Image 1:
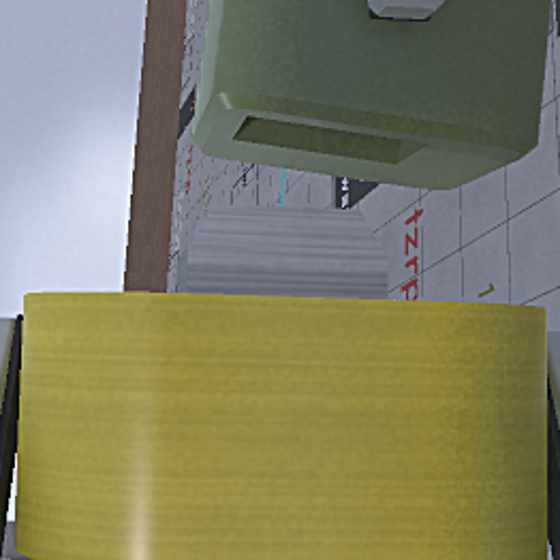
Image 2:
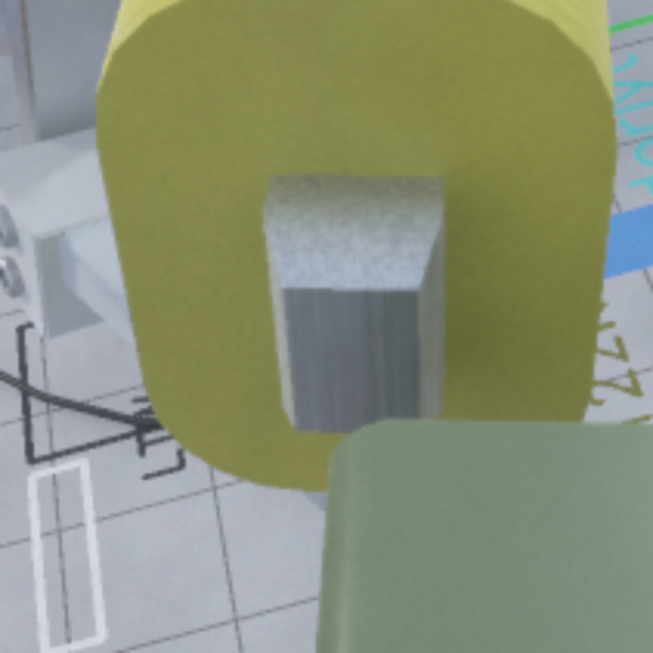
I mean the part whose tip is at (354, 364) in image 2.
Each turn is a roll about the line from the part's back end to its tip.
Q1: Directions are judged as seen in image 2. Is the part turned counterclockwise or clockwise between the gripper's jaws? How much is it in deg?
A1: Counterclockwise, 6°
